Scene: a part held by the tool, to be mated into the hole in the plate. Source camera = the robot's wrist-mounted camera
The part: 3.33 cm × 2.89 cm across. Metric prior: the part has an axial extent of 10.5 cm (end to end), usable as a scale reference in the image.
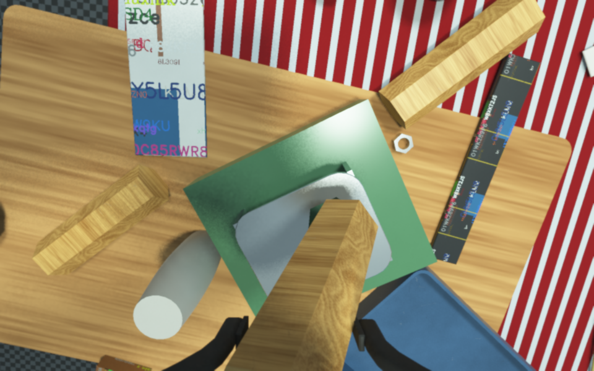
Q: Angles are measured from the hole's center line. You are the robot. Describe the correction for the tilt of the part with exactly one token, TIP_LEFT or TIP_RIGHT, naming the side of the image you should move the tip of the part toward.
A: TIP_LEFT
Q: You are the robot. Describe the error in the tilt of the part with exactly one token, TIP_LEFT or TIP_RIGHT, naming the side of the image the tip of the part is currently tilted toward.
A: TIP_RIGHT
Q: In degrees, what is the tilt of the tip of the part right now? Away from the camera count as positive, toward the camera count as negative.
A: -4°
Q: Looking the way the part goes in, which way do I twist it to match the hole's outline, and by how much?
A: Counterclockwise, 19°
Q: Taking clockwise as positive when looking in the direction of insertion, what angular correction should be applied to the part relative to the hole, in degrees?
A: -19°
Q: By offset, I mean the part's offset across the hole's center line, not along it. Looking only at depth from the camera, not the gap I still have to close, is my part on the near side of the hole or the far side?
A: It's on the near side.
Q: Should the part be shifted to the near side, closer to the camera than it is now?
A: No
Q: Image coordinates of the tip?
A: [345, 225]
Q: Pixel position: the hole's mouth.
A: [333, 224]
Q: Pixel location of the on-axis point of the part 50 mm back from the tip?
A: [319, 285]
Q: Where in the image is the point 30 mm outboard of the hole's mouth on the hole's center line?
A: [337, 243]
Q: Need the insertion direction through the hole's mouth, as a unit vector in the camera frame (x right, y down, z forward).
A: [0.02, -0.23, 0.97]
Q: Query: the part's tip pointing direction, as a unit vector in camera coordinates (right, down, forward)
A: [0.31, -0.37, 0.88]
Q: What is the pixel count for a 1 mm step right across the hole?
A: 1.7
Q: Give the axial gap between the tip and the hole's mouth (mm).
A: 32.4 mm
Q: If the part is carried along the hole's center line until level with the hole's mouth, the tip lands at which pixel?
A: [339, 207]
